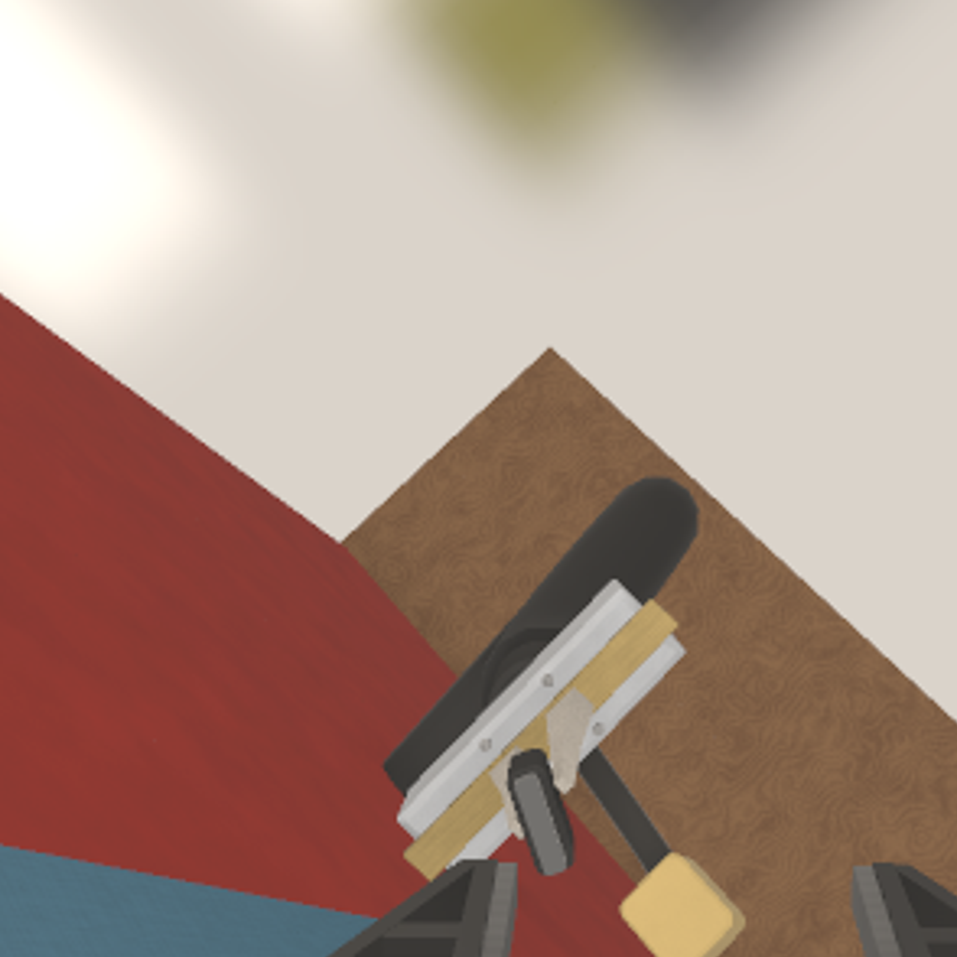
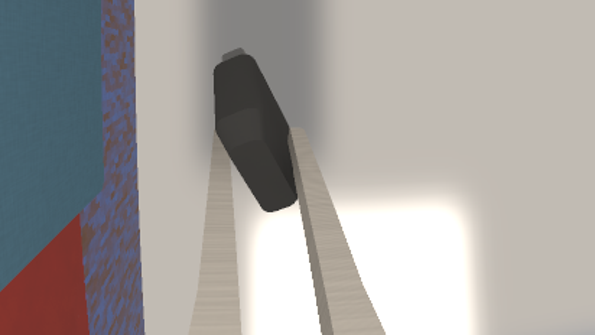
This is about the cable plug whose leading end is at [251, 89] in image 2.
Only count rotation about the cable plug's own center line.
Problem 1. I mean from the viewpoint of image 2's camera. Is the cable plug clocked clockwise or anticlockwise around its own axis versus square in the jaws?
Anticlockwise

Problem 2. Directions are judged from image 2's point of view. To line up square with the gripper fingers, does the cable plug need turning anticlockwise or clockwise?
Clockwise
